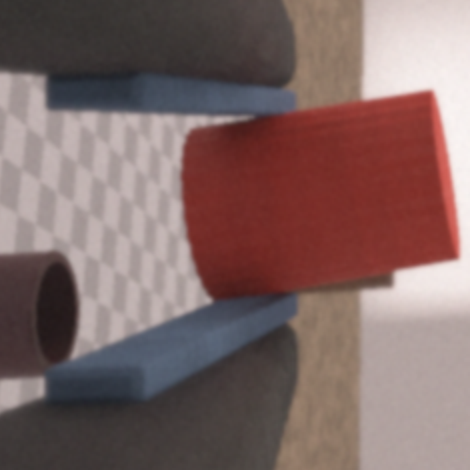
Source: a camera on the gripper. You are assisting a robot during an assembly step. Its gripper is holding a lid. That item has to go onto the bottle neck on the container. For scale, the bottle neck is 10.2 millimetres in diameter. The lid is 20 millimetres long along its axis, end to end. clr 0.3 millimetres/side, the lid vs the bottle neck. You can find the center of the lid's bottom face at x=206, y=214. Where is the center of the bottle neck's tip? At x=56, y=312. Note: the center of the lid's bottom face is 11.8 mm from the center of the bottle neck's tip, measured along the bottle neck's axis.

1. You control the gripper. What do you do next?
Tilt the lid's back end 6 deg toward the bottom of the picture and 2 deg toward the viewer, pivoting on its leading end. Move the lid 7.2 mm toward the bottom of the picture and 1.2 mm toward the viewer. Then push it straight on.
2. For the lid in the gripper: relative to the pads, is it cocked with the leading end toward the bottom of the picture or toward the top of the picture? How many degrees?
Down, 8 deg
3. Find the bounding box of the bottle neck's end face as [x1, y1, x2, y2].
[31, 250, 80, 376]
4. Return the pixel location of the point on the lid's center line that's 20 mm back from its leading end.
x=444, y=174
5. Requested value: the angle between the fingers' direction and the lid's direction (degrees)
94 deg
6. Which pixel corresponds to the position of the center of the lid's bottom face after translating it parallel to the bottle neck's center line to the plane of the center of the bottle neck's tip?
x=62, y=223
